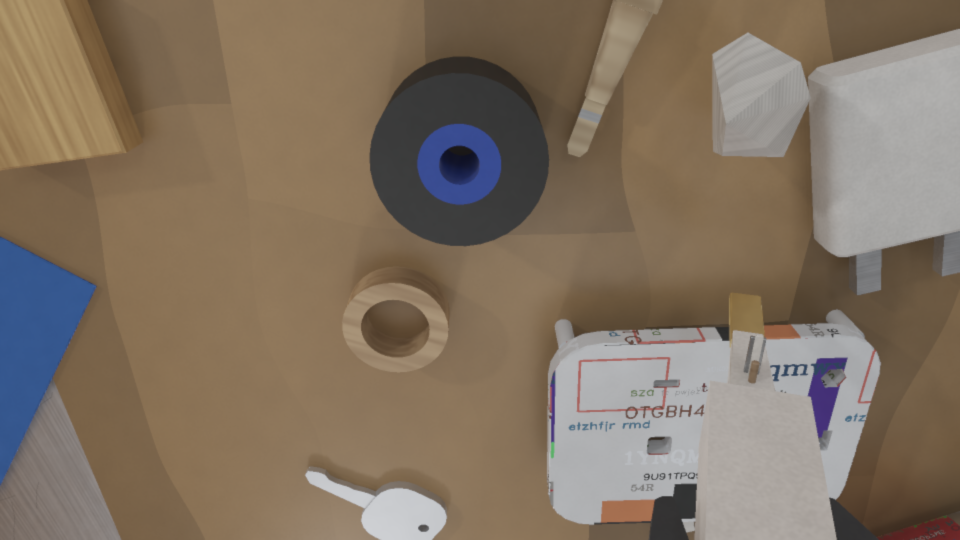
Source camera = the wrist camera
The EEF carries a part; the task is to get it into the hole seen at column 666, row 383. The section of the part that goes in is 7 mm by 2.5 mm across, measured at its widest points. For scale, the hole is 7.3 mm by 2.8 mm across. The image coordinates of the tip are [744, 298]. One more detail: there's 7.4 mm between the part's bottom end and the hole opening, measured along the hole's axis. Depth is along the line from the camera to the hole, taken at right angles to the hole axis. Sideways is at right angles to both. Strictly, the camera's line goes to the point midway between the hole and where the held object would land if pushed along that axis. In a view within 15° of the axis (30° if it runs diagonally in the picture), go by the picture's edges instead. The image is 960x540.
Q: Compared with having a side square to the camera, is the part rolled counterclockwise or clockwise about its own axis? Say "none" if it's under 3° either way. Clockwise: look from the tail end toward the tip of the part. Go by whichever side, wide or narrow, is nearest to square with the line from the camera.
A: clockwise
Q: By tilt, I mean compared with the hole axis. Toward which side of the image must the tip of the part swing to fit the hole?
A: Left
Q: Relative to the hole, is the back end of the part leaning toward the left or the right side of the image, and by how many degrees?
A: Toward the left side, 16 degrees
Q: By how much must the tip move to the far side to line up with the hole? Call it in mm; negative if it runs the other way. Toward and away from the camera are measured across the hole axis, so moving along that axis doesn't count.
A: +20.3
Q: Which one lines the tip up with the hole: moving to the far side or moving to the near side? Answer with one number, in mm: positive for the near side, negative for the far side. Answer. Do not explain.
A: -20.3
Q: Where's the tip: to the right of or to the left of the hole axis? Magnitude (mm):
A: right, 27.7 mm
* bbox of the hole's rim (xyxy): [653, 379, 680, 388]
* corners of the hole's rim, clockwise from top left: [653, 380], [680, 379], [679, 387], [653, 388]
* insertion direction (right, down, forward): [0.00, -0.47, 0.89]
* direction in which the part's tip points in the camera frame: [0.32, -0.46, 0.83]
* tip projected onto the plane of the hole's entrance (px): [734, 283]
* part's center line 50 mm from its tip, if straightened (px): [850, 442]
